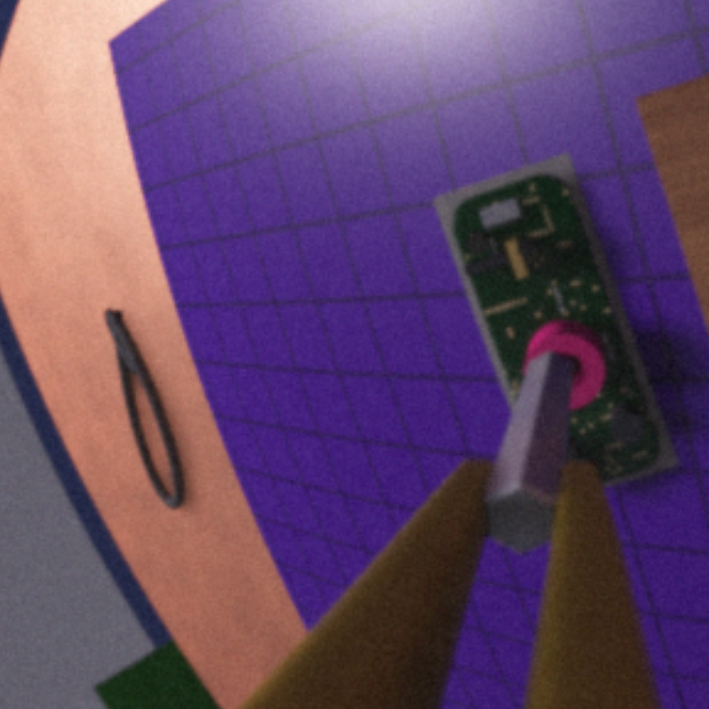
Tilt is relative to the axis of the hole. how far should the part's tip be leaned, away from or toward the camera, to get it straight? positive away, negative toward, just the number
-4°
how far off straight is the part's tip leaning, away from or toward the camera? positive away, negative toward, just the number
+4°
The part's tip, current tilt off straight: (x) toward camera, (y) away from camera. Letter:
y
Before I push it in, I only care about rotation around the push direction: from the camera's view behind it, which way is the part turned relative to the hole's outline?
Clockwise
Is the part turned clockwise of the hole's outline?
Yes.
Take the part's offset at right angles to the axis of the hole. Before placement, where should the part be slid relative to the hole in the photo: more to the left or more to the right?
It should be slid more to the right.
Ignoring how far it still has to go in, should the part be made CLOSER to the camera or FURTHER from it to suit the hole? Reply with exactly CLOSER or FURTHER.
FURTHER
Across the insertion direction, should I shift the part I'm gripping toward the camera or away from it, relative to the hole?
I should shift it away from the camera.
